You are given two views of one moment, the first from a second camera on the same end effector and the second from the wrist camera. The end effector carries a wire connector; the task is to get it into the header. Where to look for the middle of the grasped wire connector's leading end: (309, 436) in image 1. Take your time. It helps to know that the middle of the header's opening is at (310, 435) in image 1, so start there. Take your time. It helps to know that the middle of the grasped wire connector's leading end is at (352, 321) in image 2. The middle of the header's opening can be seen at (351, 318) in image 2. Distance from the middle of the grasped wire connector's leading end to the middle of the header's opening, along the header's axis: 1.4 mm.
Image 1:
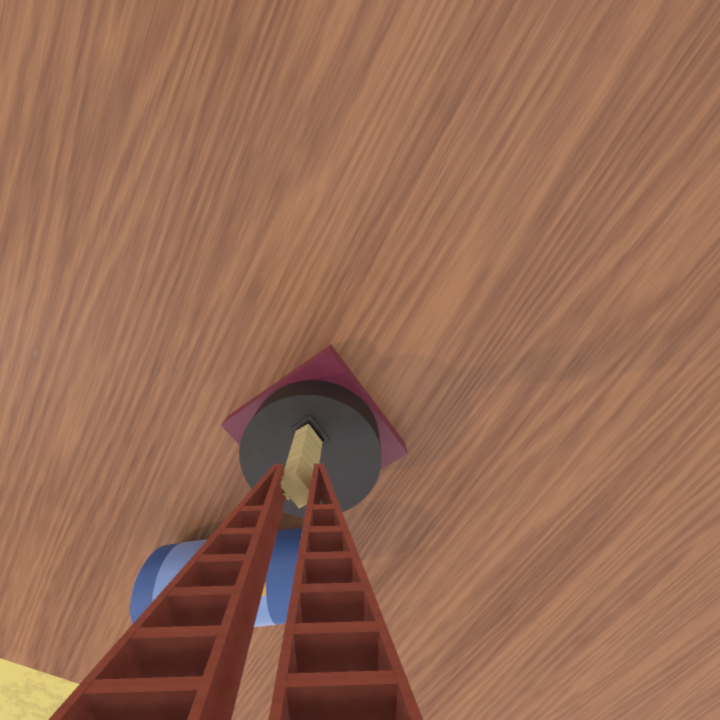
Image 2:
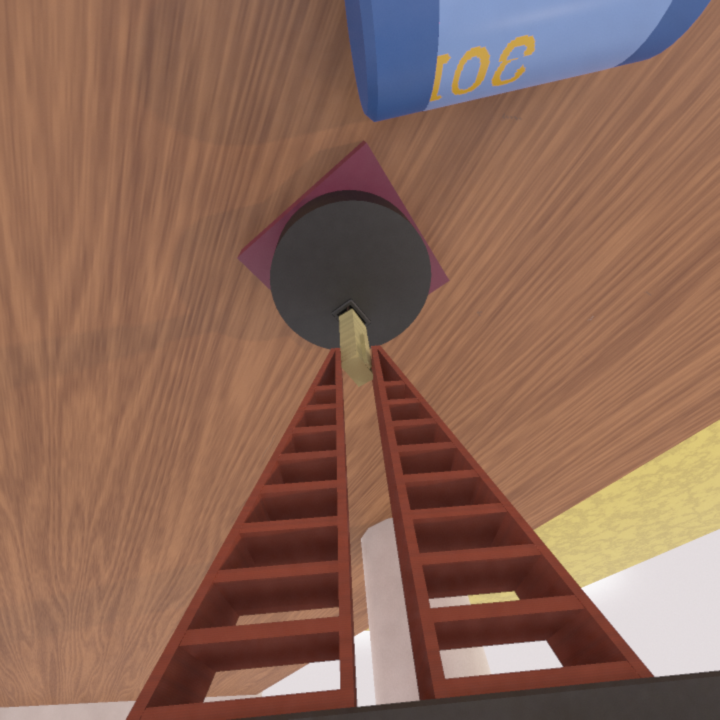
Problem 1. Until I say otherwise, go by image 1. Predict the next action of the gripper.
Twist the wire connector 4 degrees anticlockwise, as seen from its rear end. Then slide it straight in.

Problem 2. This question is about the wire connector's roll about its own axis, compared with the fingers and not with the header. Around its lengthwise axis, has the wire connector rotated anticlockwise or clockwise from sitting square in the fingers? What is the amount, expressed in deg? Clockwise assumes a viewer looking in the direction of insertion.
Anticlockwise, 31 degrees
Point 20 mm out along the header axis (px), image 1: (301, 468)
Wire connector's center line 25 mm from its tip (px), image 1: (299, 483)
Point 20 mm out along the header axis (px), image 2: (356, 352)
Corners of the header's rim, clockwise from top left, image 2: (336, 314), (350, 304), (366, 323), (352, 332)
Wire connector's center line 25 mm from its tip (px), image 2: (357, 364)
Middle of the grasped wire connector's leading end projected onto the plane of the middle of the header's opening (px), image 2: (352, 319)
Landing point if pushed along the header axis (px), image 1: (309, 434)

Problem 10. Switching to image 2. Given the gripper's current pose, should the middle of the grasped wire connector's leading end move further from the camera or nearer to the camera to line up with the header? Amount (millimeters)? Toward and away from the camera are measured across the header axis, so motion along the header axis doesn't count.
Nearer, 0.3 mm
